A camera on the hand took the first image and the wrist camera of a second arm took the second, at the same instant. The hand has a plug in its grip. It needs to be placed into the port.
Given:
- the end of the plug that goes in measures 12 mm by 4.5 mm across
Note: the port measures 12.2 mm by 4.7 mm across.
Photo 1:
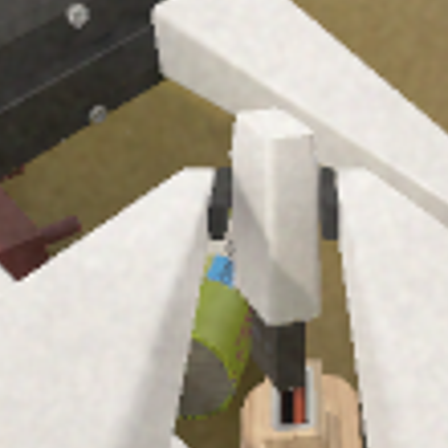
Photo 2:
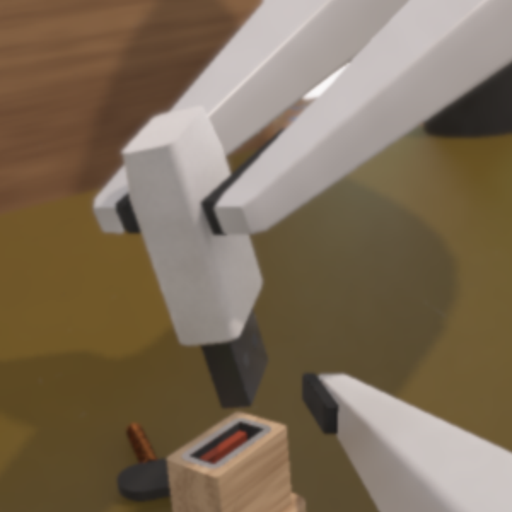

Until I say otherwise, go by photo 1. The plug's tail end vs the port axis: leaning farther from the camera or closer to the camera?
Farther
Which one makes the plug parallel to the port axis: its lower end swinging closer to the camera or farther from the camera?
Farther
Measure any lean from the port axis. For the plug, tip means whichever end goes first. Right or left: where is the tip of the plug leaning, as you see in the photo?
left
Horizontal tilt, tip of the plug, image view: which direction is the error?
Left
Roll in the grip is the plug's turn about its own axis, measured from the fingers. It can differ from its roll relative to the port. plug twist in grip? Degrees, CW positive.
-21°
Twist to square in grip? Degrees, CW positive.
+21°
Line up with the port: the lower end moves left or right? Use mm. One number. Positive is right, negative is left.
2.0
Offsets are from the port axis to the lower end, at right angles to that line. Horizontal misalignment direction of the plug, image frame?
left
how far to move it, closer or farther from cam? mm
farther, 3.3 mm
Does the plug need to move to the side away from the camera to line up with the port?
Yes
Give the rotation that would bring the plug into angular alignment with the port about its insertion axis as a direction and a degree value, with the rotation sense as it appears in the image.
clockwise 22 deg
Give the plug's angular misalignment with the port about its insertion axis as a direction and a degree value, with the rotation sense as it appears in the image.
anticlockwise 22 deg
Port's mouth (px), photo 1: [293, 397]
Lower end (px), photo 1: [277, 372]
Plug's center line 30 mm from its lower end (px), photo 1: [274, 187]
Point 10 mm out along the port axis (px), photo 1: [287, 347]
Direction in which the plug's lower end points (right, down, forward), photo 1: [0.01, 0.98, 0.21]
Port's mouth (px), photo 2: [227, 442]
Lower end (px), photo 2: [246, 384]
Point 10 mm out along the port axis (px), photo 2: [221, 380]
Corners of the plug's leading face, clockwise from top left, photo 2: [241, 363], [269, 360], [251, 408], [221, 410]
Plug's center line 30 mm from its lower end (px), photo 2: [186, 198]
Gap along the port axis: 8.3 mm
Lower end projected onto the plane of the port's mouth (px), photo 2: [250, 435]
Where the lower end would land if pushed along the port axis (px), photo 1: [282, 413]
